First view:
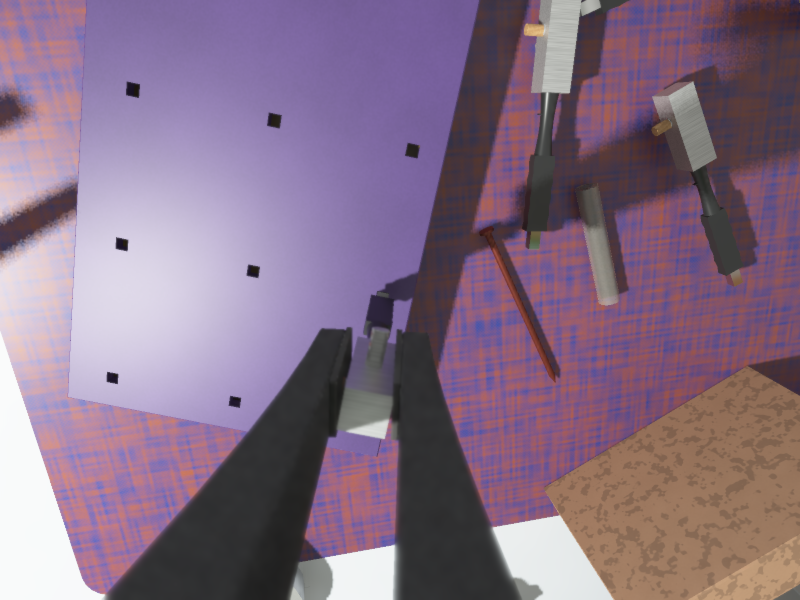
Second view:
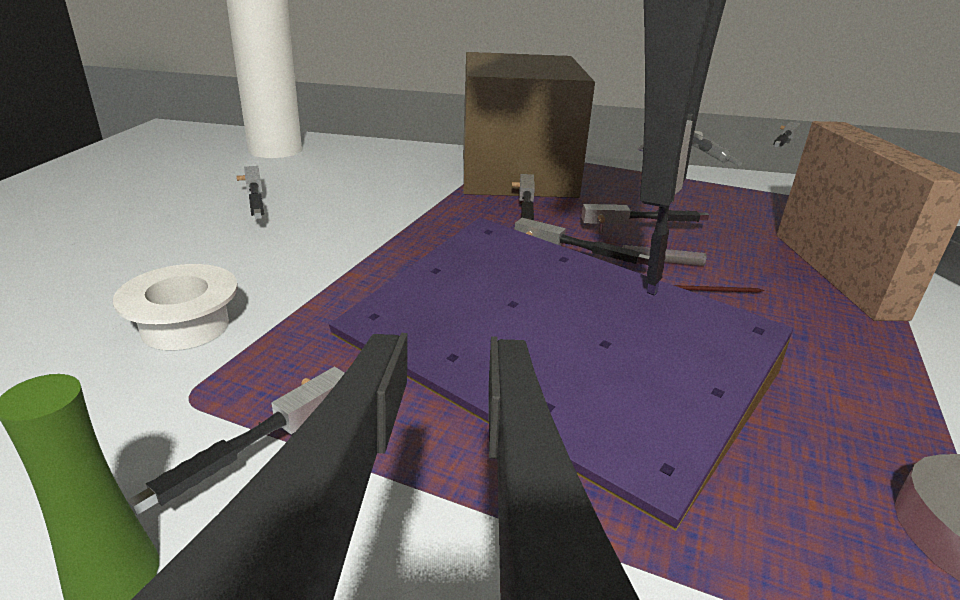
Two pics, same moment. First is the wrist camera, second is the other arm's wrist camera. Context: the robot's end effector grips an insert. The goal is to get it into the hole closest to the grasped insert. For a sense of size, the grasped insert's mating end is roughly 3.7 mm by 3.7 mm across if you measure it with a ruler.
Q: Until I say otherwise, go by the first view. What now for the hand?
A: It's lined up and straight, so slide it straight in.

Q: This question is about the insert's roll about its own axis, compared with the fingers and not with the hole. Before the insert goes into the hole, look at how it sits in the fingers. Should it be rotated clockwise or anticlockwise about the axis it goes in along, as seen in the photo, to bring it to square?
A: It should be rotated anticlockwise.

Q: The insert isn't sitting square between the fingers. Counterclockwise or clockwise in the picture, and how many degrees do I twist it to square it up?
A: Counterclockwise, 10°

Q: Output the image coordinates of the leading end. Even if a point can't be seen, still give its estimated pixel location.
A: (382, 297)

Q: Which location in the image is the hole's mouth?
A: (381, 297)

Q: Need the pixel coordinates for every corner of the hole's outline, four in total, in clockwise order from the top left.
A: (377, 290), (389, 293), (386, 304), (374, 302)

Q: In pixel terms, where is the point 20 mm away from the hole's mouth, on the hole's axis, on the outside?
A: (378, 316)

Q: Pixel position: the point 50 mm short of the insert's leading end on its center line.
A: (373, 354)

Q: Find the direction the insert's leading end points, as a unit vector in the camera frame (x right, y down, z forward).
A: [0.01, -0.28, 0.96]

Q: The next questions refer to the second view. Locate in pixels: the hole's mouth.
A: (652, 292)

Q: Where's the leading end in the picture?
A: (652, 291)

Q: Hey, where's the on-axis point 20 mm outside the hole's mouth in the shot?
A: (657, 255)

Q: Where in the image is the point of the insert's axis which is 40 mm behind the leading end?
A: (662, 215)

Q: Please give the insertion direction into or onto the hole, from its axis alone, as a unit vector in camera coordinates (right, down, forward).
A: [0.07, 0.78, 0.62]

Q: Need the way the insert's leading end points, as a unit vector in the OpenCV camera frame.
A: [0.07, 0.78, 0.62]

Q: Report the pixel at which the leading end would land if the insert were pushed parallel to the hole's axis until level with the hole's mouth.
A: (652, 291)

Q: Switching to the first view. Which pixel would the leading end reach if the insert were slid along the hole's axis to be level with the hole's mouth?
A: (382, 297)

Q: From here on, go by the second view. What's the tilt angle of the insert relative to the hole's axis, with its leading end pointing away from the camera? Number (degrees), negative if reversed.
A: 0
